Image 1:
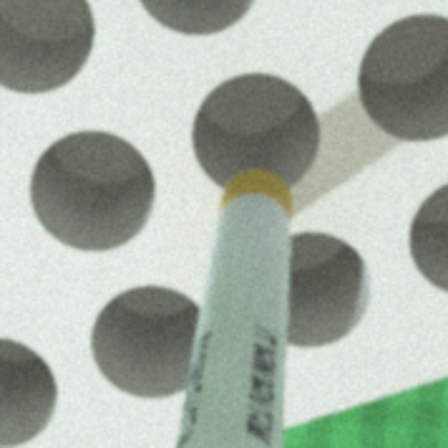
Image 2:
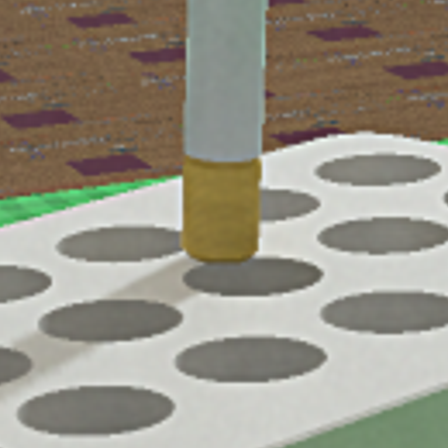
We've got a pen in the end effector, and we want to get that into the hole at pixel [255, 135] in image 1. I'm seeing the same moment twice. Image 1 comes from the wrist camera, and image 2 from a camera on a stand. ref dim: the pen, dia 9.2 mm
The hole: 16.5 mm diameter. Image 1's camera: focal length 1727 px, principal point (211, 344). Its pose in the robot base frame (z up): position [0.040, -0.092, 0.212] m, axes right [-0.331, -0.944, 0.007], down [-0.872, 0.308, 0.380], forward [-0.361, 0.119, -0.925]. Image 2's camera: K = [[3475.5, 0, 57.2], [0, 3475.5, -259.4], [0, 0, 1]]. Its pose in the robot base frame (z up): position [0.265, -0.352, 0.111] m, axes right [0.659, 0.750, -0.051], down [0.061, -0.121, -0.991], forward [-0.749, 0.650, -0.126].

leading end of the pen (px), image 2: (219, 255)

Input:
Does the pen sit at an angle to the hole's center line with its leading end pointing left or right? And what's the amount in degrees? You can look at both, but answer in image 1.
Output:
3° right

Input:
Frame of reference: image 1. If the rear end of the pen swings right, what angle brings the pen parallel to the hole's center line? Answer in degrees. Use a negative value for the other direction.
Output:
3
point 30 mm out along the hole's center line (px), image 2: (241, 23)
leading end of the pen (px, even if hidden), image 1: (256, 202)
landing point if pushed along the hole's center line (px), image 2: (220, 259)

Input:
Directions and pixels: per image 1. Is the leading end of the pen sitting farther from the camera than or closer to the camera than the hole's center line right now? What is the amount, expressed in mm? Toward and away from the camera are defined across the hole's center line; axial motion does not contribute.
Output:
8.6 mm farther

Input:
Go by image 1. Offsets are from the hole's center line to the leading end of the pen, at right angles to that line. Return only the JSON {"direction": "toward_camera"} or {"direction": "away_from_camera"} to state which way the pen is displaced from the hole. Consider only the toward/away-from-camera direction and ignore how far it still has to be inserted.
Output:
{"direction": "away_from_camera"}
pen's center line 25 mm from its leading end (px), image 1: (250, 259)
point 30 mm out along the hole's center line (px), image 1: (264, 208)
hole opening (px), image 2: (252, 276)
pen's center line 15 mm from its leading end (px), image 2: (223, 132)
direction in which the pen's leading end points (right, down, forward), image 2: [-0.02, 0.99, 0.14]

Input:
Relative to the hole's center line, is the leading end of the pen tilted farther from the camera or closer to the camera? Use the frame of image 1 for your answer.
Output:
farther

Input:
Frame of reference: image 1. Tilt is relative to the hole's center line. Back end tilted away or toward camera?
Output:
toward
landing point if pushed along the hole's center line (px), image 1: (256, 201)

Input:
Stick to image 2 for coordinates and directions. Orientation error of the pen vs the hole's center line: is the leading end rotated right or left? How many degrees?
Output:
4° left

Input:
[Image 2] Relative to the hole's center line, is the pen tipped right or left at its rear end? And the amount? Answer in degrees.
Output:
4° right
